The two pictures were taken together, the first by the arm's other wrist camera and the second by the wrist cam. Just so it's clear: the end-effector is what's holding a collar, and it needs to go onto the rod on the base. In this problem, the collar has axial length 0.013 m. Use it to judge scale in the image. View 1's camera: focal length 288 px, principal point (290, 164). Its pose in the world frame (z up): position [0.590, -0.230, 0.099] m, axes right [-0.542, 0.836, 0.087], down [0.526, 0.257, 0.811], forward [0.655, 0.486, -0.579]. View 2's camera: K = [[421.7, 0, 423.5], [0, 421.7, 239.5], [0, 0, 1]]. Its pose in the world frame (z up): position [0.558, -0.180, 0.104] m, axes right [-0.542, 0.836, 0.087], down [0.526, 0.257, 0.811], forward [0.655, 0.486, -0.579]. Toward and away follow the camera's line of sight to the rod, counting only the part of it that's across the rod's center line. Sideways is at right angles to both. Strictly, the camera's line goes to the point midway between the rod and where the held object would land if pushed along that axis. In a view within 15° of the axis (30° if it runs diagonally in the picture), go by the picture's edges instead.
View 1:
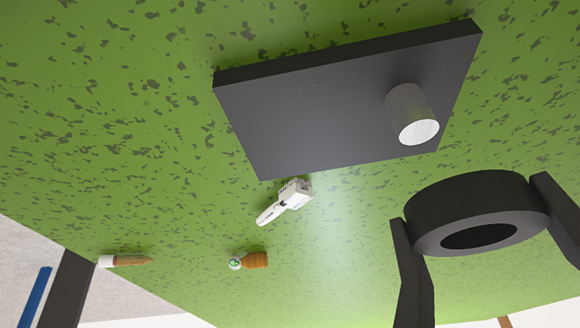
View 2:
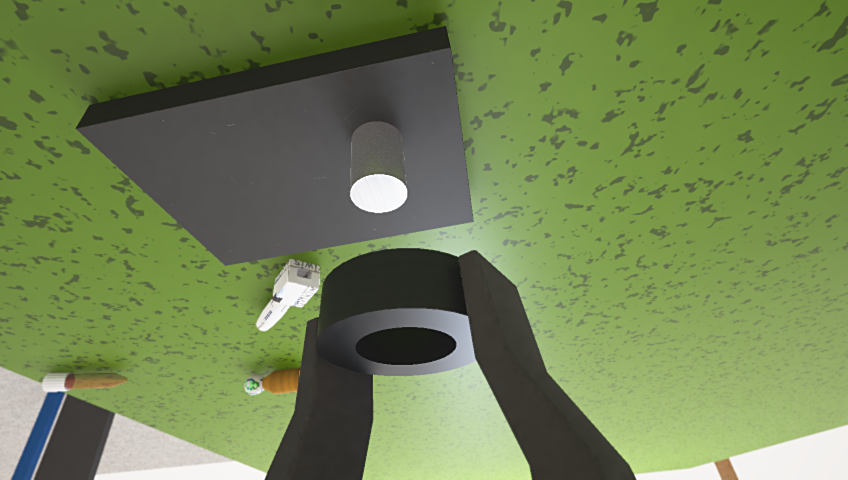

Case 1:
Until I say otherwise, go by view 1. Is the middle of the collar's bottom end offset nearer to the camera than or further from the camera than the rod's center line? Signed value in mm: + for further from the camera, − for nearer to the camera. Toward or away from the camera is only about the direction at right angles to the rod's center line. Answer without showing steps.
4.7
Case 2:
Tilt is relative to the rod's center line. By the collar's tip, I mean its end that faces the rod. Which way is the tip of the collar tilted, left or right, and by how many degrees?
Right, 2 degrees
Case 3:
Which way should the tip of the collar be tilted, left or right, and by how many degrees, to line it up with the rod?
Left, 2 degrees
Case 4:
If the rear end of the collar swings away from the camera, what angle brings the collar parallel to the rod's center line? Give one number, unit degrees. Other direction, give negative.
1
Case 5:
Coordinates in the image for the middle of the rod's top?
(418, 132)
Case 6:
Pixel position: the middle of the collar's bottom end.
(460, 200)
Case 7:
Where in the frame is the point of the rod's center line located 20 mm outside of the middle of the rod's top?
(439, 177)
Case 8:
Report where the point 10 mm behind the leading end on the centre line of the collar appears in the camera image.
(473, 228)
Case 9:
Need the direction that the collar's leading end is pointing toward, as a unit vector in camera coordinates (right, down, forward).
[-0.04, -0.81, 0.58]
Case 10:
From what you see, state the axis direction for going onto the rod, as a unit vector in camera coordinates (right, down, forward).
[-0.09, -0.81, 0.58]
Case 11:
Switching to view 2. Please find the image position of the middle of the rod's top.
(378, 194)
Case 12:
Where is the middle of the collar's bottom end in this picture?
(405, 293)
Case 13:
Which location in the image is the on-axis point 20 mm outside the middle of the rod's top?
(381, 259)
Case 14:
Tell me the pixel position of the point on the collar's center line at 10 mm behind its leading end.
(406, 335)
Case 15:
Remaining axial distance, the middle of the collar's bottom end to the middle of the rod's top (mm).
28.1 mm
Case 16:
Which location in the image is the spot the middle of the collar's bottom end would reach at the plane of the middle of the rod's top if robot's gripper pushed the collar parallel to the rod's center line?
(398, 198)
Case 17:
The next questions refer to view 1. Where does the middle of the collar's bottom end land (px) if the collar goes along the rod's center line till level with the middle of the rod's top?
(429, 135)
